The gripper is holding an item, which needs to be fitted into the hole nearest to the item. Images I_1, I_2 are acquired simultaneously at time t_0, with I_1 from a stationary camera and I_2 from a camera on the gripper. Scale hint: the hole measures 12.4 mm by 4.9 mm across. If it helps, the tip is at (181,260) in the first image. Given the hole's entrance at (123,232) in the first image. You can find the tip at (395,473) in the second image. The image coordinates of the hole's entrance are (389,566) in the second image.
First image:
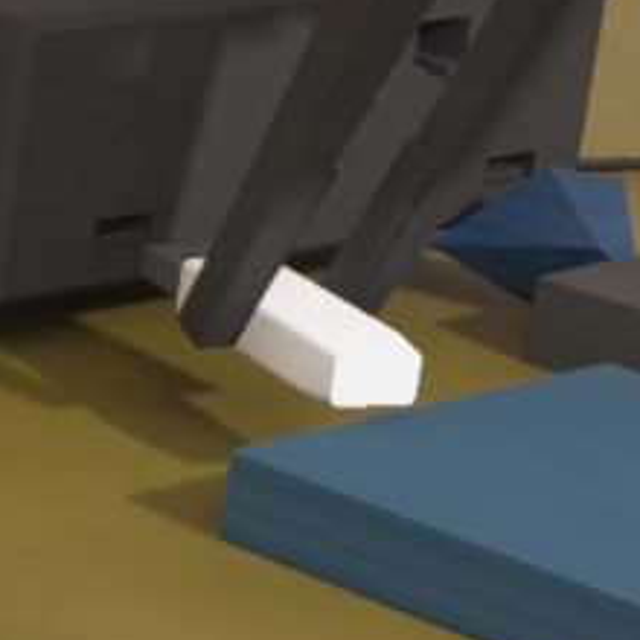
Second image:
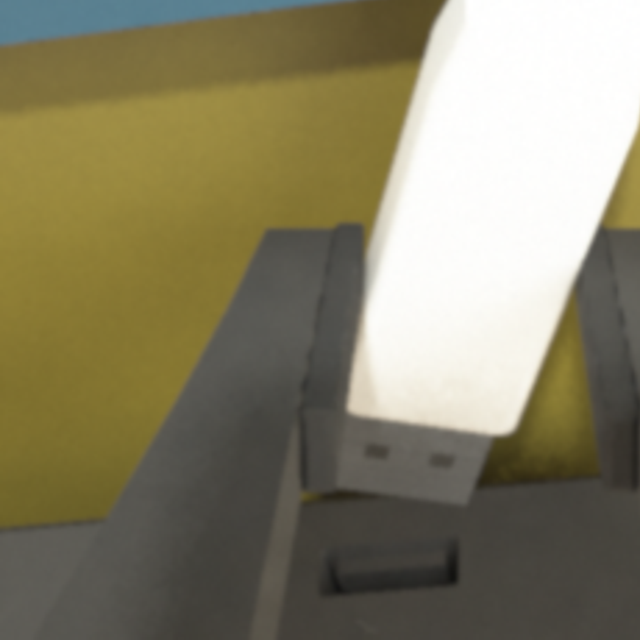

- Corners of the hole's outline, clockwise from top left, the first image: (96,220), (154,210), (150,244), (91,253)
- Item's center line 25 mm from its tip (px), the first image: (271,314)
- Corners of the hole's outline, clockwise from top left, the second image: (321,547), (459,535), (459,585), (317,597)
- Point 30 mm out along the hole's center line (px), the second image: (320,347)
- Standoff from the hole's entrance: 13.1 mm
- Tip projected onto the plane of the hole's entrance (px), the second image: (422,563)
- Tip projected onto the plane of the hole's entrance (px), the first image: (109,234)

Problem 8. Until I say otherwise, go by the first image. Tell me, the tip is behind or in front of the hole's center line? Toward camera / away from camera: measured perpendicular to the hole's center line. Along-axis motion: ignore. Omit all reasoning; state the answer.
In front

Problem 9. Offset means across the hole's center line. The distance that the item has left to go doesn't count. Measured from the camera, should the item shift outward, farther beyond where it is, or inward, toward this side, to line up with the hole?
Outward

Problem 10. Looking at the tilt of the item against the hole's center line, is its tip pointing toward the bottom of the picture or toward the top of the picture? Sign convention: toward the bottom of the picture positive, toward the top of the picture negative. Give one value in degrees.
-6.6

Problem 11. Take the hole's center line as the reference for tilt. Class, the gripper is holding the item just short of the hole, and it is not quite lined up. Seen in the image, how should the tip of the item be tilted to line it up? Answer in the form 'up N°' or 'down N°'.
down 6.6°

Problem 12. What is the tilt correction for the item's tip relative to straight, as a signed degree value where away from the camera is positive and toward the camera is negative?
-20.7°

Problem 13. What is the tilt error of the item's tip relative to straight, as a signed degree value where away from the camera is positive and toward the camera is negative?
+20.7°

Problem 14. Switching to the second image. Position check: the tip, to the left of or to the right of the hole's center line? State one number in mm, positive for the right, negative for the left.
+2.8
